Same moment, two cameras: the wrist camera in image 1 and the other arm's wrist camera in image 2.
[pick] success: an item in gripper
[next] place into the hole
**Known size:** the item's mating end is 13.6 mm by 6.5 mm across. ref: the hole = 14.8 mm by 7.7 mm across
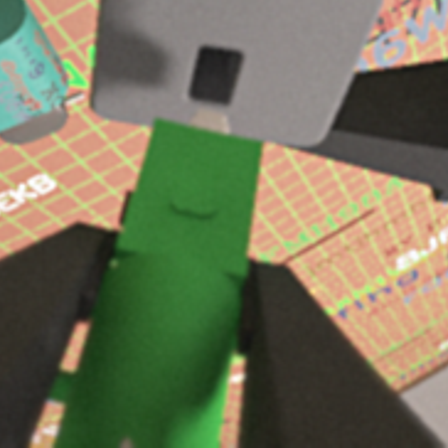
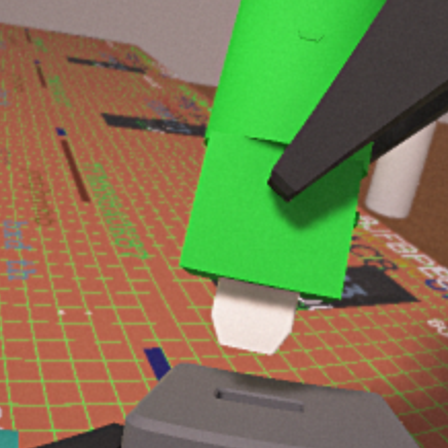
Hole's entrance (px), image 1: [213, 77]
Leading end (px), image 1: [207, 128]
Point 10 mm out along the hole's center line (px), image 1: [211, 122]
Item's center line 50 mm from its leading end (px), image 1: [145, 406]
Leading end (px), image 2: [246, 349]
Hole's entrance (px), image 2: [260, 399]
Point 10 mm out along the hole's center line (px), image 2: [270, 344]
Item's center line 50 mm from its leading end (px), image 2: [302, 78]
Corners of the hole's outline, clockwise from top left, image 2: [219, 387], [302, 401], [304, 412], [214, 397]
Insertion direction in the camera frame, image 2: [-0.16, 0.96, -0.22]
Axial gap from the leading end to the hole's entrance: 8 mm
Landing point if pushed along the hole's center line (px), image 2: [238, 396]
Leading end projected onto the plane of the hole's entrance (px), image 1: [209, 91]
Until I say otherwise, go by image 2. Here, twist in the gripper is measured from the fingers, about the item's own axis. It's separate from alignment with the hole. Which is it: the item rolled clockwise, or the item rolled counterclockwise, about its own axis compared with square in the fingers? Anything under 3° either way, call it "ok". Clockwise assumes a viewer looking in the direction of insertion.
ok
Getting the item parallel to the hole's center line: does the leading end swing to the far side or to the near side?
Far side
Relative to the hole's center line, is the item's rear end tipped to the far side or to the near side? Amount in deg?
Far side, 7°
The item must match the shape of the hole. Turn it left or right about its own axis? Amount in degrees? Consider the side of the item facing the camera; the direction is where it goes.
Left, 1°
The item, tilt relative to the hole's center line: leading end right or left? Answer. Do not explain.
Left
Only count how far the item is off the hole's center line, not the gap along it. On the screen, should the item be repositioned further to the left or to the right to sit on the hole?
It should be repositioned further to the right.
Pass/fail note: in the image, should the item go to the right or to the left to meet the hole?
To the right
